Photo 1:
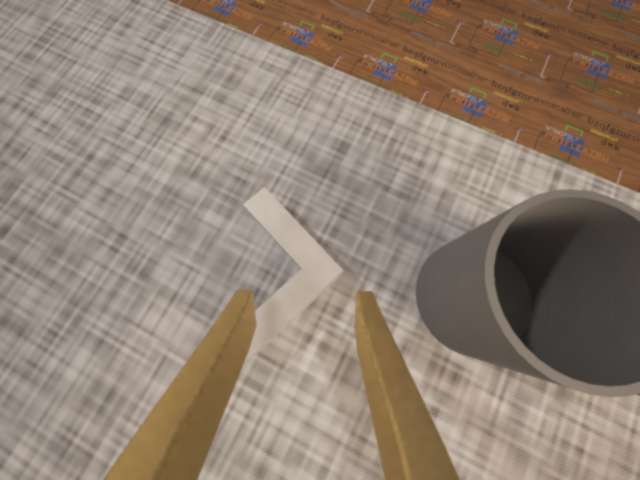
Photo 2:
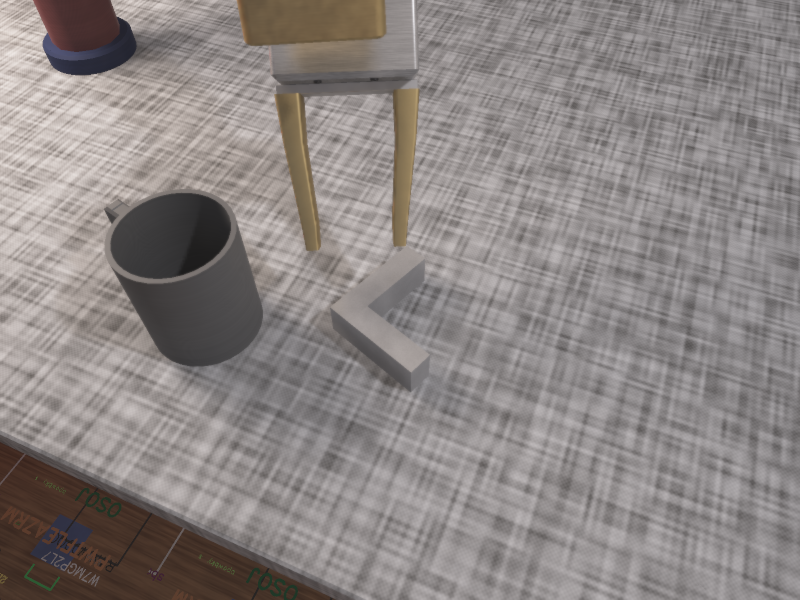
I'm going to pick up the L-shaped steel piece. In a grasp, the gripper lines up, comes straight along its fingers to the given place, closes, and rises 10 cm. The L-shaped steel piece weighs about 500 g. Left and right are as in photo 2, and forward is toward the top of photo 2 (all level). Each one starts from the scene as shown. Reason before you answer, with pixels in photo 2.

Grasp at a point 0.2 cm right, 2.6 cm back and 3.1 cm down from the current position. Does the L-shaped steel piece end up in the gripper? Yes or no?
Open fingertips: [324, 307] and [396, 304]
Their height above the table: 2.9 cm
Way in: clear.
The fingers overlap it by 0.6 cm from their tips.
They meet a corner or a slope.
That's too steep for friction to hold.
Answer: No

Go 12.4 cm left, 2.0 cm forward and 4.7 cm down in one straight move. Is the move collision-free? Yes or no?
Path of the gripper's tip: [356, 246] to [196, 269]
Height above the table: 6.0 cm to 1.3 cm
After 4.6 cm, a finger hits the mug at [247, 257].
Answer: No

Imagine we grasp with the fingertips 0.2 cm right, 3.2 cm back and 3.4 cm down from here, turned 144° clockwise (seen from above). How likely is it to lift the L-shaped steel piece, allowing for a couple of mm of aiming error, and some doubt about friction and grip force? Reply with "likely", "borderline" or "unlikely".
Open fingertips: [330, 333] and [387, 296]
Their height above the table: 2.6 cm
Way in: clear.
The fingers overlap it by 1.0 cm from their tips.
Width at the pads: 1.9 cm
Once gripped, the pads press on it about 10° from head-on.
Weight: about 500 g
Center of mass: [383, 316]
The pads can hold that.
Answer: likely

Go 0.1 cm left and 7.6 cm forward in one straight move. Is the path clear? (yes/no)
Path of the gripper's tip: [356, 246] to [360, 170]
Height above the table: 6.0 cm to 6.0 cm
Nothing is in the way.
Answer: yes

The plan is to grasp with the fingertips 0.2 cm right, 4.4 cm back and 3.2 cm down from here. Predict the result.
Open fingertips: [322, 330] and [396, 326]
Their height above the table: 2.7 cm
Way in: clear.
The fingers overlap it by 0.8 cm from their tips.
They meet a corner or a slope.
That's too steep for friction to hold.
Answer: It slips out of the fingers as they lift.

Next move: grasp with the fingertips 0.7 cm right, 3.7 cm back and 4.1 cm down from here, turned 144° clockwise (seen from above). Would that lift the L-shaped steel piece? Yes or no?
Open fingertips: [340, 346] and [396, 308]
Their height above the table: 1.9 cm
Way in: clear.
The fingers overlap it by 1.9 cm from their tips.
Width at the pads: 2.0 cm
Once gripped, the pads press on it head-on.
Weight: about 500 g
Center of mass: [383, 316]
The pads can hold that.
Answer: Yes

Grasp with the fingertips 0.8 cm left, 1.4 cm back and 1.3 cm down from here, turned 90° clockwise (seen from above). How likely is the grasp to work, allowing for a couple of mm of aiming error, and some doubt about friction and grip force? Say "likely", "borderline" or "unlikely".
Open fingertips: [344, 248] and [344, 304]
Their height above the table: 4.6 cm
Way in: clear.
Between the pads: nothing. They close 1.7 cm short of it.
Answer: unlikely

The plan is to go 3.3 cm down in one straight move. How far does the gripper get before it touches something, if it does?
Path of the gripper's tip: [356, 246] to [359, 278]
Height above the table: 6.0 cm to 2.7 cm
After 2.8 cm, a finger hits the L-shaped steel piece at [394, 267].
Answer: About 2.8 cm
